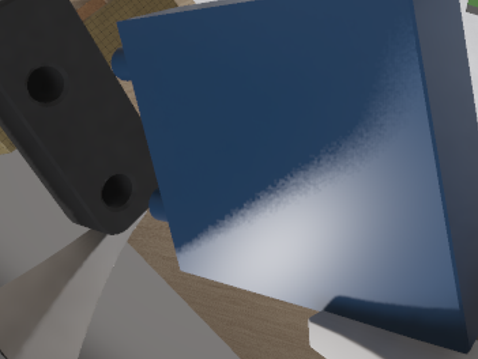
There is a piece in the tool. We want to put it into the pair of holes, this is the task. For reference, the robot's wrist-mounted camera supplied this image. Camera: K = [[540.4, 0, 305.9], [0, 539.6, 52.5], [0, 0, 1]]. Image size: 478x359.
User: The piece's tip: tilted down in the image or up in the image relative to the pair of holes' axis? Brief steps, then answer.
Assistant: Tip at (143, 134)
50 mm back along its center line: (321, 145)
If it were straight, that would be at (316, 152)
The difference has a component of 8.0 px up in the image
At about 5.92 px/mm, that's 8.0 / 5.92 = 1.4 mm
Its tail end leans asin(1.4 / 50) = 2° that way, so its tip points down in the image
Answer: down

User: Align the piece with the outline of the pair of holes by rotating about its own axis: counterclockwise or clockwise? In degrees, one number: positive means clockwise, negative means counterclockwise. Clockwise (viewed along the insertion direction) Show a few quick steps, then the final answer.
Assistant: Across its tip, its midline runs from (121, 46) to (165, 217)
Matched to the pair of holes, that would run from (97, 58) to (184, 201)
So it's rolled about 18° clockwise
Answer: -18

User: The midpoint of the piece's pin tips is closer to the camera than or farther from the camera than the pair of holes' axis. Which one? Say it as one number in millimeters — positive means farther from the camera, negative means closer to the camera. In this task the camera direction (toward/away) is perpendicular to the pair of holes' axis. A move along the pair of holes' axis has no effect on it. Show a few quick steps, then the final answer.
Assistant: Tip at (143, 134), pair of holes at (85, 140)
Gap along the axis ≈ 19.8 mm
Pushed straight in, it lands at (97, 129)
Its miss has a component of 9.9 px farther from the camera
Scale that way ≈ 3.72 px/mm
Offset = 9.9 / 3.72 = 2.7 mm
Answer: 2.7

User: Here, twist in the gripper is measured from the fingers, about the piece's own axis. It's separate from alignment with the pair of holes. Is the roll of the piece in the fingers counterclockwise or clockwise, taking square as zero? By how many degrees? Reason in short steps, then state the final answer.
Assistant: Across its tip, its midline runs from (121, 46) to (165, 217)
Square in the fingers, that would run from (141, 43) to (146, 226)
So it's rolled about 15° counterclockwise
Answer: counterclockwise, 15 degrees

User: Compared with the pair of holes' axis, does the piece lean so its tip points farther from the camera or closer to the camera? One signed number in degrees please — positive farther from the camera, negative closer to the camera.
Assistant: -1

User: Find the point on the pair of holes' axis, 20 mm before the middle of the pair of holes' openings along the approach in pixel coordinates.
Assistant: (132, 146)

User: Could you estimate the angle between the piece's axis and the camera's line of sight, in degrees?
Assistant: 36 degrees

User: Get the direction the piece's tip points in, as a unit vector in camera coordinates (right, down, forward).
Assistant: [-0.79, 0.05, 0.61]
